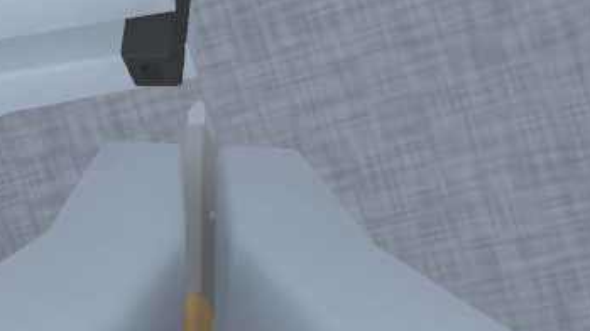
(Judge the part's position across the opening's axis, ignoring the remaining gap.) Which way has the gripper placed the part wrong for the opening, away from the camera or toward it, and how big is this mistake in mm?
Toward the camera, 6.0 mm.

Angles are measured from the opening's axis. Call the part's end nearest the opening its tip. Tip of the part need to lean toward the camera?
Yes

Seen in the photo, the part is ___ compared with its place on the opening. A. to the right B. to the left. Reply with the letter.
A

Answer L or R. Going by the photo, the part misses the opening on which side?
R

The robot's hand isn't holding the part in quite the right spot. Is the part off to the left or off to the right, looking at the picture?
It's off to the right.

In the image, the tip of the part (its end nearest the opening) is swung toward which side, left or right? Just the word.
left

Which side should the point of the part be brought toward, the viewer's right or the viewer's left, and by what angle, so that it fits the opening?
The viewer's right, 3°

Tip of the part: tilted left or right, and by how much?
Left by 3°

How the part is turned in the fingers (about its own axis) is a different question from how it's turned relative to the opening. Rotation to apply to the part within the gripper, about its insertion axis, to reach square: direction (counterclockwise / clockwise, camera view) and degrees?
clockwise, 19°

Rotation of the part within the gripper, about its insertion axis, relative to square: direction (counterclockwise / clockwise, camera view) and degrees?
counterclockwise, 19°

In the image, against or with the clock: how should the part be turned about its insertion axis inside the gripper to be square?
with the clock
